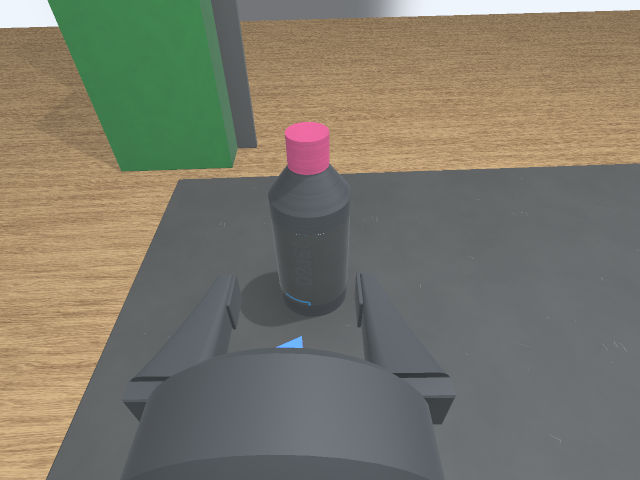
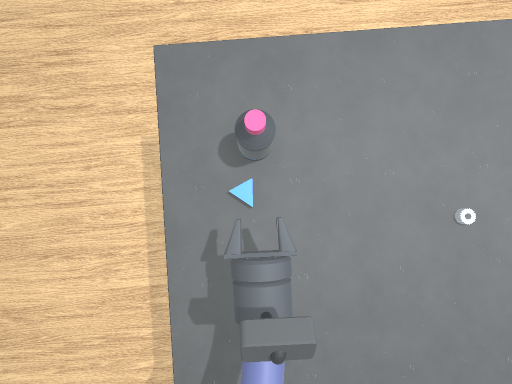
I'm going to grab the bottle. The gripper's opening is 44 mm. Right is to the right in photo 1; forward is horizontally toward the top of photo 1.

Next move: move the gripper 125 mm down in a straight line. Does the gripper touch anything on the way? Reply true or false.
true
